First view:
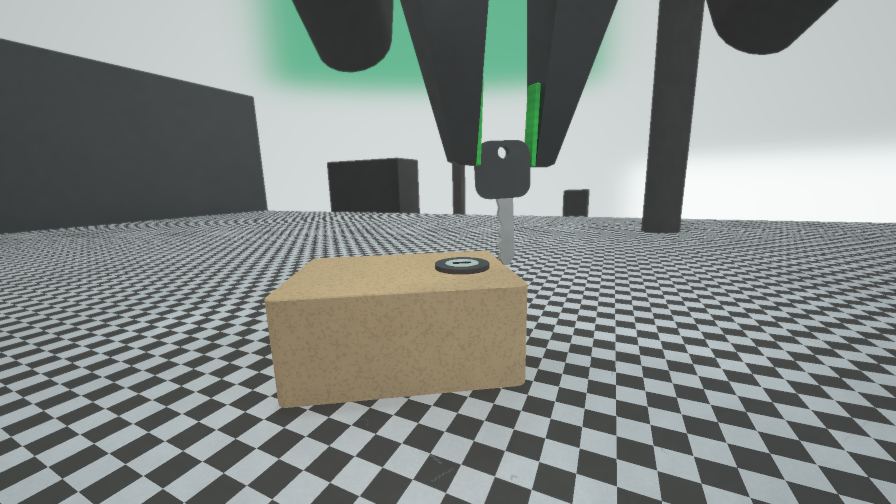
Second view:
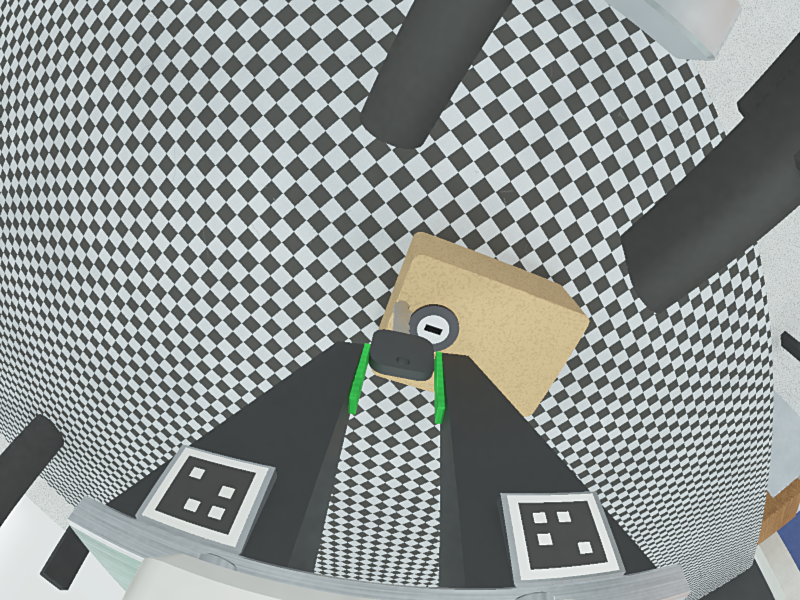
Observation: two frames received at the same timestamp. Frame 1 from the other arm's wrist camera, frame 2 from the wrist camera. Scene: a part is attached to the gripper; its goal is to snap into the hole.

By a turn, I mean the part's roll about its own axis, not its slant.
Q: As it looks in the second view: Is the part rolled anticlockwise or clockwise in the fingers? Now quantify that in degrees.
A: Clockwise, 8 degrees
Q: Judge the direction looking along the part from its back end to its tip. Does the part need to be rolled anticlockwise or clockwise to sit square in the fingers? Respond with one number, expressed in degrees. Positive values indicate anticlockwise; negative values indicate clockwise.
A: 8
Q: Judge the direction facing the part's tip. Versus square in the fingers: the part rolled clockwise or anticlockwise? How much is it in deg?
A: Anticlockwise, 8 degrees
